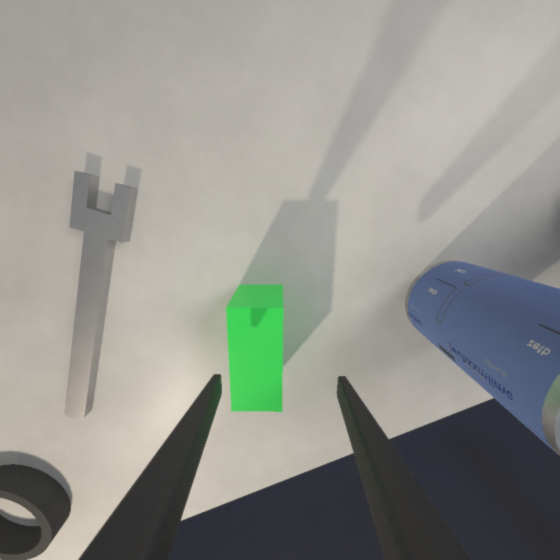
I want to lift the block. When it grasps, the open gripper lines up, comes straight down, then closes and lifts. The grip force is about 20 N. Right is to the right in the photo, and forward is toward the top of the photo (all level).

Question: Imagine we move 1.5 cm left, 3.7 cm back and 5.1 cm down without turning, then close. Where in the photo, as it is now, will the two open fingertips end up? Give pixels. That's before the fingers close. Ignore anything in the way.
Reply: (219, 382) and (302, 383)

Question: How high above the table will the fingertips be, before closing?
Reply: 2.5 cm

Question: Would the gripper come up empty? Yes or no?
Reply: No
